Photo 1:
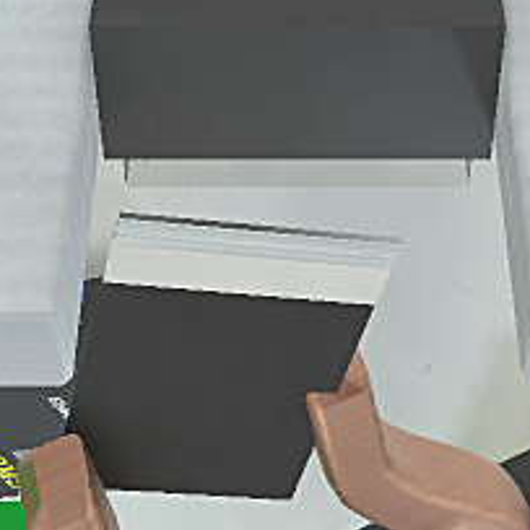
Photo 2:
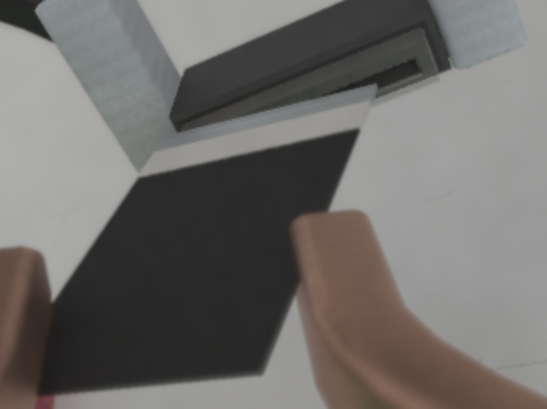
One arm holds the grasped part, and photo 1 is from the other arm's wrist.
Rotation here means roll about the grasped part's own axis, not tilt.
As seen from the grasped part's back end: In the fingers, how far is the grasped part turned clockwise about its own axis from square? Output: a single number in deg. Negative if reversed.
-18
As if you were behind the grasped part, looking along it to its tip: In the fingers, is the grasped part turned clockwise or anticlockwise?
anticlockwise
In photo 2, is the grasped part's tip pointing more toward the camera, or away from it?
away
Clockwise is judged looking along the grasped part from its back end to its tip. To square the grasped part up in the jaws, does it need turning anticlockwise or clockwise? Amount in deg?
18° clockwise
